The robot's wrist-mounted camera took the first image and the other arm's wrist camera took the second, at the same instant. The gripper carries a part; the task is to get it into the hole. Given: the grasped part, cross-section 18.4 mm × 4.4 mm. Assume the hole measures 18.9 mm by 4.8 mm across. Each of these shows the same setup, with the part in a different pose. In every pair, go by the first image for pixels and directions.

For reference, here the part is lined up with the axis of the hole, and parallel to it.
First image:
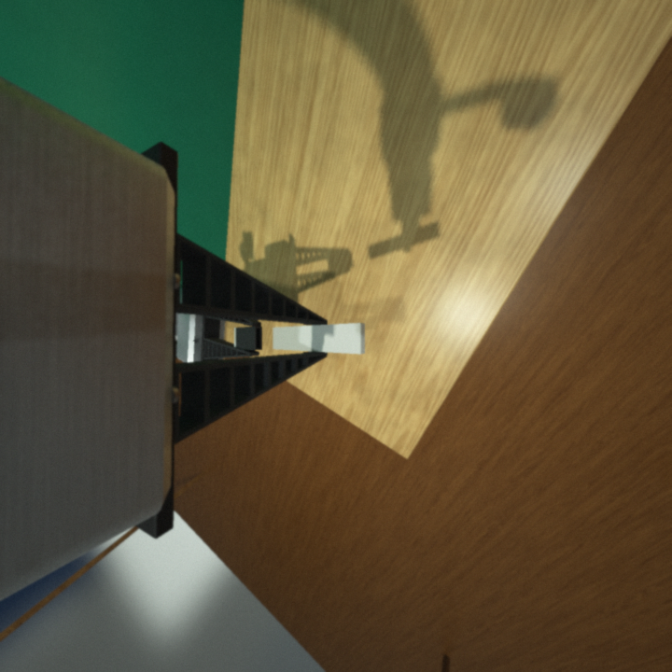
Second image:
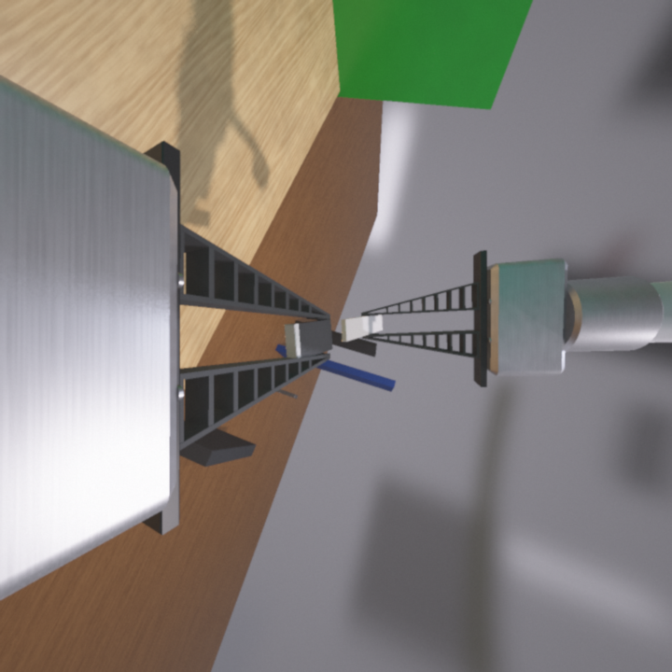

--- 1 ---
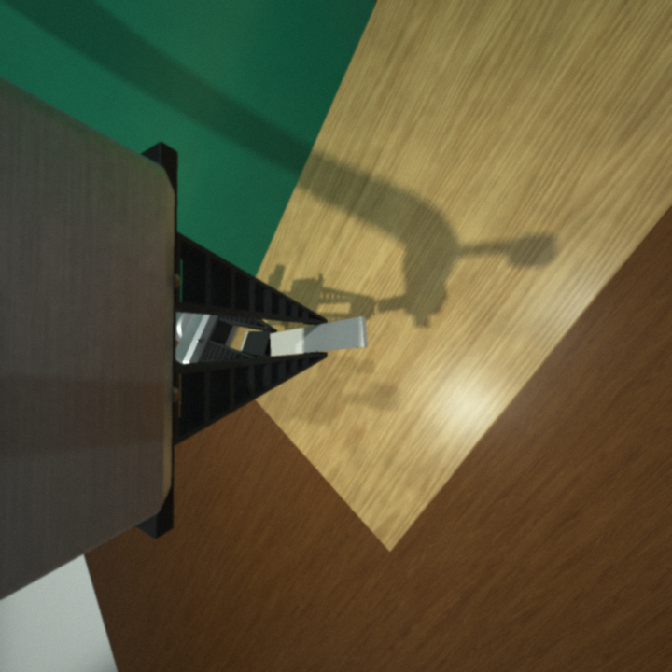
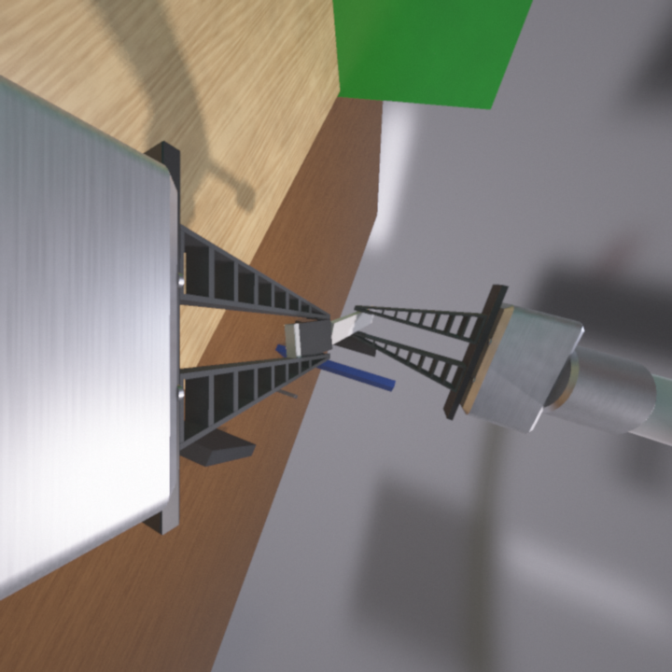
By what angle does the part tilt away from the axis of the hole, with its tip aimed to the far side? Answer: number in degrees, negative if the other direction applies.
-2
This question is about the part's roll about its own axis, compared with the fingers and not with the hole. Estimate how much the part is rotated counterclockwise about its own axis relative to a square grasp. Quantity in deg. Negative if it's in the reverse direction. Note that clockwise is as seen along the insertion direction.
0
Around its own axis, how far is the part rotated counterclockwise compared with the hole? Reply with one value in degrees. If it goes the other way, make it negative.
20
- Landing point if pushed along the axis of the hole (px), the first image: (270, 344)
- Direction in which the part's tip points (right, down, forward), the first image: [-0.75, 0.11, 0.65]

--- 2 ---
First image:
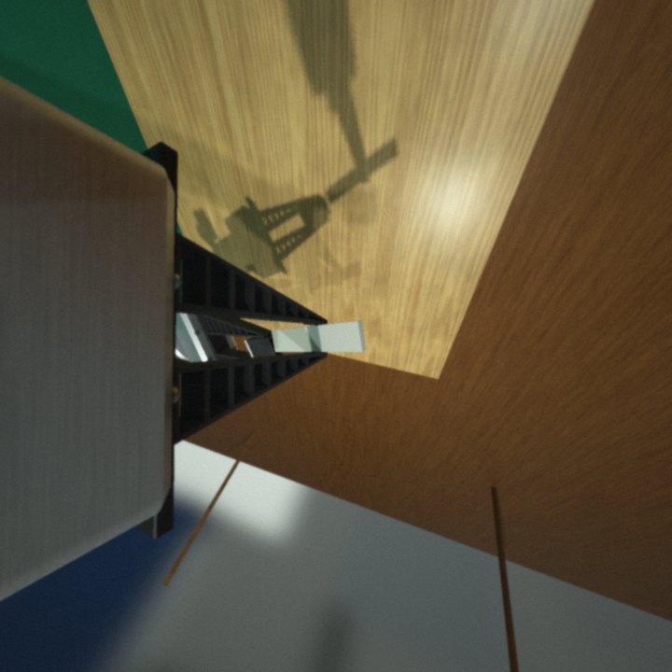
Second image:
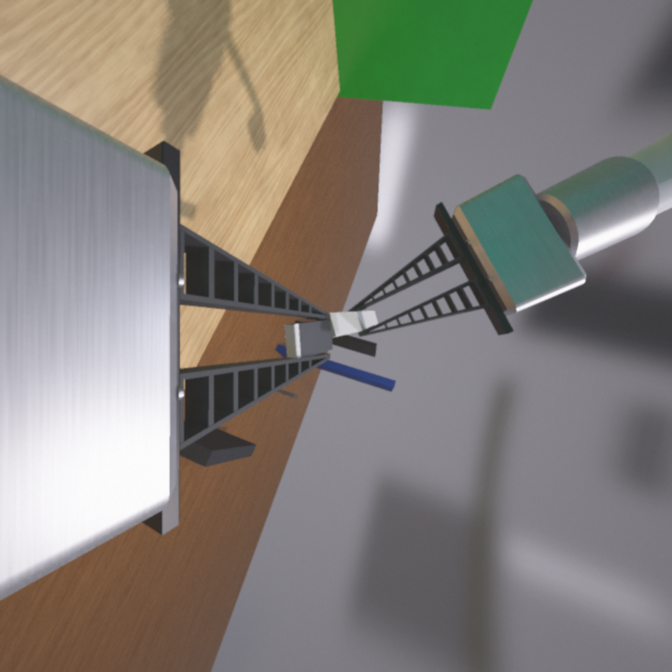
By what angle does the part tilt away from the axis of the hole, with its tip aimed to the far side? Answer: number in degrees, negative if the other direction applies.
0
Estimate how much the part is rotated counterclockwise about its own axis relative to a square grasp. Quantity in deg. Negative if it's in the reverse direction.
11
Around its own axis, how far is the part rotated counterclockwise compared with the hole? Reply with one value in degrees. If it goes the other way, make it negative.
-14
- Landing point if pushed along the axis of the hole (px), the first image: (272, 341)
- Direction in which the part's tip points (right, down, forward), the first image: [-0.72, 0.05, 0.70]

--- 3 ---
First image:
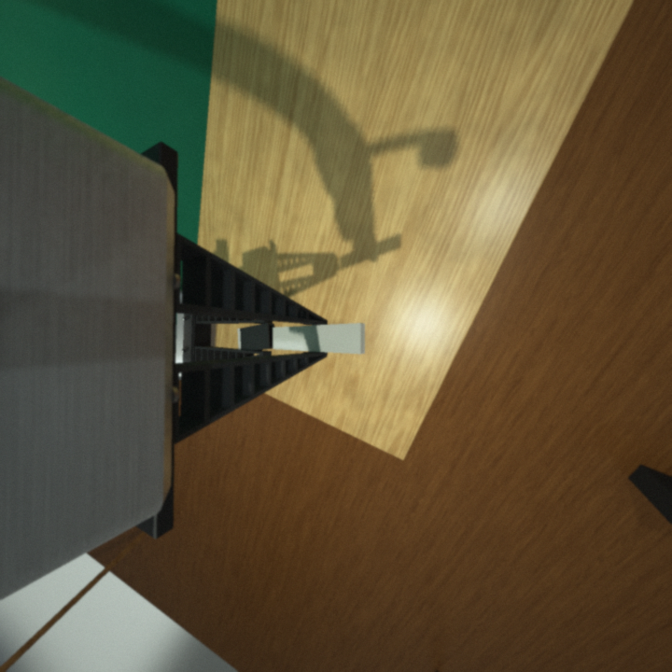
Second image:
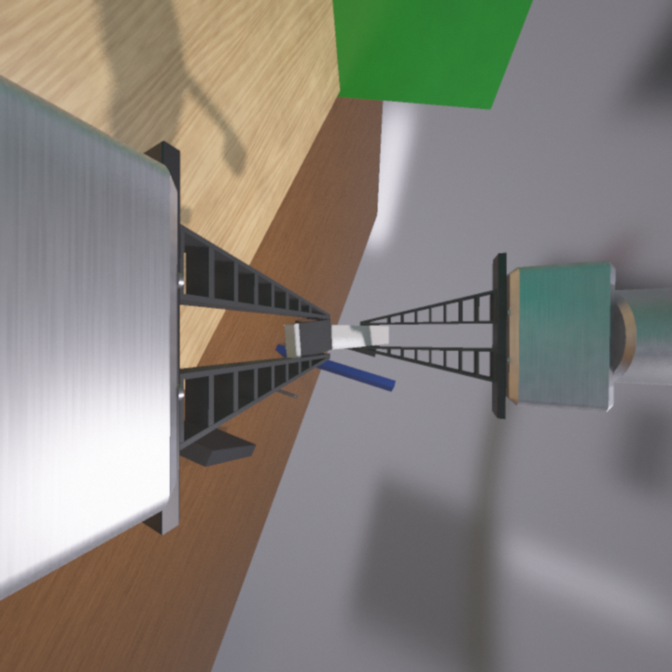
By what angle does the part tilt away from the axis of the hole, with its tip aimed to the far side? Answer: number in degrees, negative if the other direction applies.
10
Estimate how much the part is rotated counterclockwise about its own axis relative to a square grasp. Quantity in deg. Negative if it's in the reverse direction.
0
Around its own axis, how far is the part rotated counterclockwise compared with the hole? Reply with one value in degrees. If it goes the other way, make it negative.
0
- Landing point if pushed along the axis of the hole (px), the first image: (272, 338)
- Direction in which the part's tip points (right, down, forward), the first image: [-0.72, 0.01, 0.69]

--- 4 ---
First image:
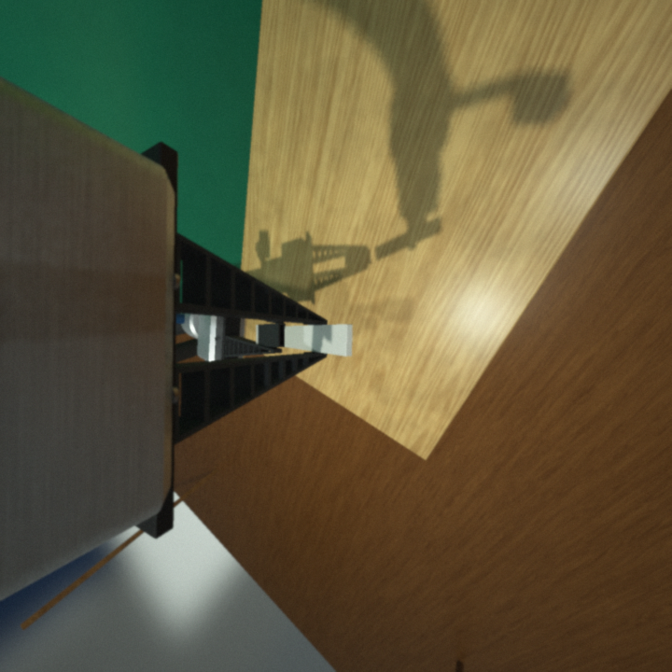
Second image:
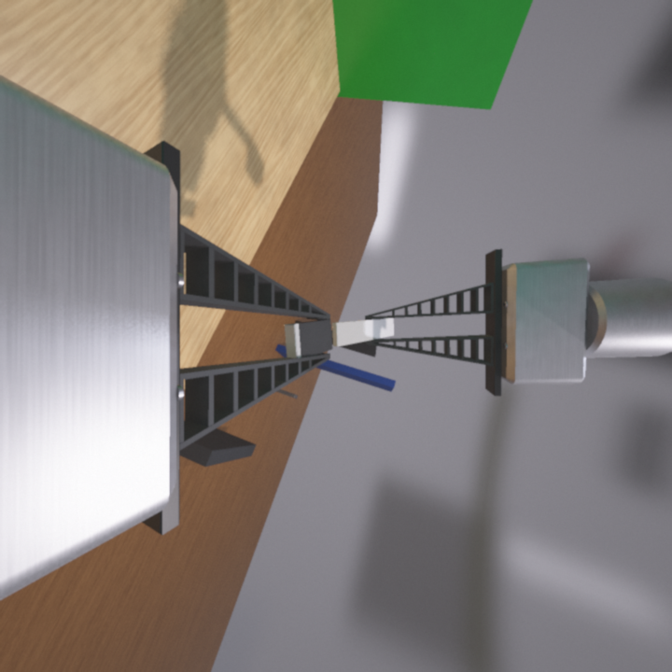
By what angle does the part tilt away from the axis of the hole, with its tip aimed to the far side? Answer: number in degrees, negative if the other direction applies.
11
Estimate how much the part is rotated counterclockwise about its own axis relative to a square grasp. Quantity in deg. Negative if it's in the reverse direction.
0
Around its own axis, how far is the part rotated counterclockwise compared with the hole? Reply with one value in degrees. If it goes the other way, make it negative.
0
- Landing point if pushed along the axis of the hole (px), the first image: (281, 336)
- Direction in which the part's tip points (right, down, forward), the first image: [-0.55, -0.02, 0.84]
